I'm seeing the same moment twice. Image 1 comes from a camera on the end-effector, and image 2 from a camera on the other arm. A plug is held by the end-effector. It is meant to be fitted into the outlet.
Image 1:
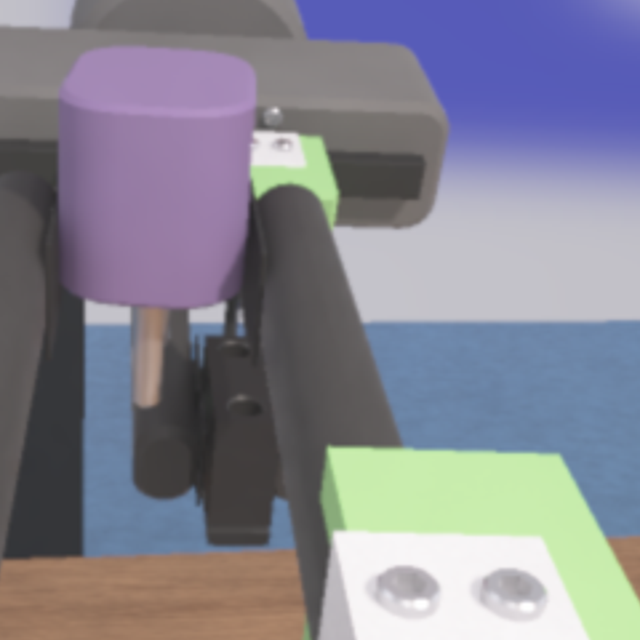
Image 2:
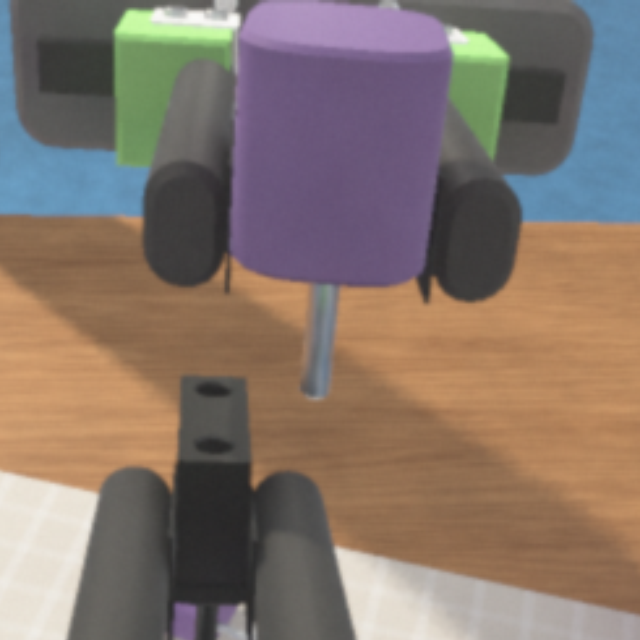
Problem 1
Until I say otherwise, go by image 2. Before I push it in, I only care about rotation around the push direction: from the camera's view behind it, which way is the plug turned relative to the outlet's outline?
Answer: Clockwise
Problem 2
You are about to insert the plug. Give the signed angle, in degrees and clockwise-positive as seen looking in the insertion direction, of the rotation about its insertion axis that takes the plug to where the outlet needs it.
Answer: -6°
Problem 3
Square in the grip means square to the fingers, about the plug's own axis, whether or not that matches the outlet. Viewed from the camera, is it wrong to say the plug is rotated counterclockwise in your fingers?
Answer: Yes
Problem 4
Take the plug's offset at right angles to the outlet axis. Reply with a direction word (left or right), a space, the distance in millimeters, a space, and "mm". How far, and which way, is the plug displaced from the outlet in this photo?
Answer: right 14.7 mm
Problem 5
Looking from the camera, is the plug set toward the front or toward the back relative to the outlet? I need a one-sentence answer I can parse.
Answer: It is set toward the back.
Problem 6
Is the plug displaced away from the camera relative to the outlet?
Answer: Yes
